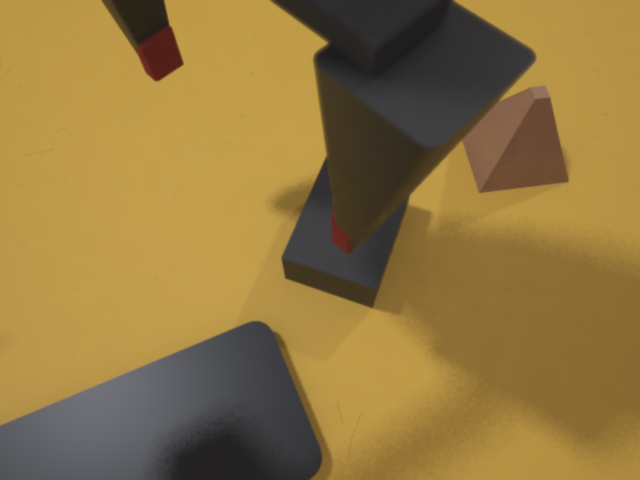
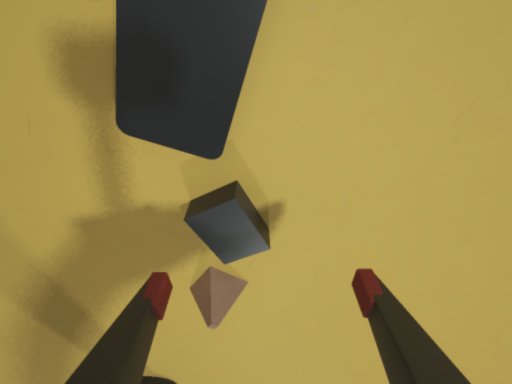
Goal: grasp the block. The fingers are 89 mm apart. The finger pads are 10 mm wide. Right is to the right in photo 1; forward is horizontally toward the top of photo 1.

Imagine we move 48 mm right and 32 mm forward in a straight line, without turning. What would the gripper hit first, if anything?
Nothing
